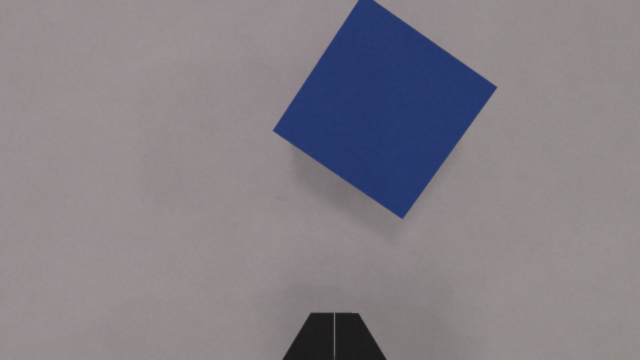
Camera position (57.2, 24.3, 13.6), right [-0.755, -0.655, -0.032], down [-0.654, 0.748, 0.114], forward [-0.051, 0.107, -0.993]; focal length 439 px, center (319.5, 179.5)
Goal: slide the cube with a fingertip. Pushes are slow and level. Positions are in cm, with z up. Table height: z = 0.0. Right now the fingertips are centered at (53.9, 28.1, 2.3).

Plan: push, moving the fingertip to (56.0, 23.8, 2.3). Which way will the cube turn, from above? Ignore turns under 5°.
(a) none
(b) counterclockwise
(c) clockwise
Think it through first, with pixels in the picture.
The push goes from (334, 321) to (383, 147).
In the picture, it goes mostly up.
The center of mass is at (375, 112).
The push's line passes right of the center of mass.
Pushing up, right of the center of mass, turns it counterclockwise.
Answer: b
